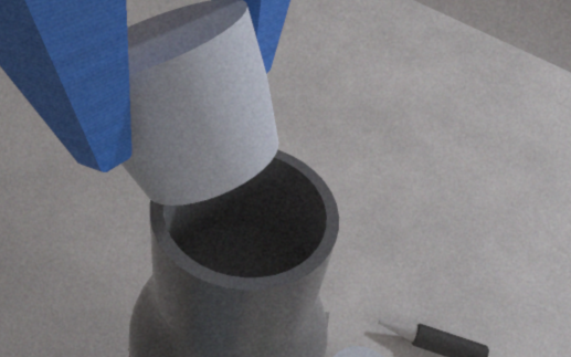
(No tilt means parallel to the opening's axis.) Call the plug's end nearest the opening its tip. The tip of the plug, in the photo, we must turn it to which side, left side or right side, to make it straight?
left

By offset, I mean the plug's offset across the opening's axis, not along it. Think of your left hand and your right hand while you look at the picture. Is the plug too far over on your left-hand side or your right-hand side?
It's too far over on the left-hand side.

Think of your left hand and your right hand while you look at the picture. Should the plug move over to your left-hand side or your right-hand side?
It should move over to the right-hand side.

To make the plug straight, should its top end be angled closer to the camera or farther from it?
It should be angled closer to the camera.

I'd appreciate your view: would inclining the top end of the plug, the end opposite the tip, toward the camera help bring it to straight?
Yes

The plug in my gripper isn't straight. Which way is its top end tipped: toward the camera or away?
Away from the camera.

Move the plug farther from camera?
No

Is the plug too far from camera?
Yes

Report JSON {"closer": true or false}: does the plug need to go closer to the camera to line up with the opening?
{"closer": true}
